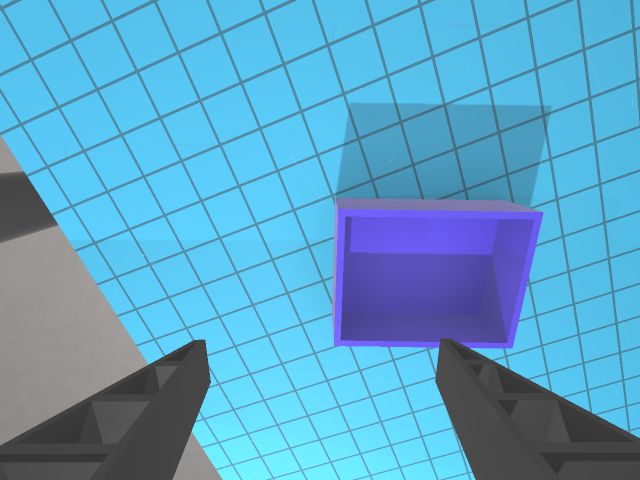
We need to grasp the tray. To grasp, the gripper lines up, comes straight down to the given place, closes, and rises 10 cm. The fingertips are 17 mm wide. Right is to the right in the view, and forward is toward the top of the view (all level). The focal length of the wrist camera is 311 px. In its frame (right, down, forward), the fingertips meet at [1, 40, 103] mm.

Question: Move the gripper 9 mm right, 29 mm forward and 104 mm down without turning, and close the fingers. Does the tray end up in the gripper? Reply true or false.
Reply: false

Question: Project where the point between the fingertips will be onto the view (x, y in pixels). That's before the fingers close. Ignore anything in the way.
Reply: [336, 210]

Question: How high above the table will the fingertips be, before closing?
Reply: 9 mm
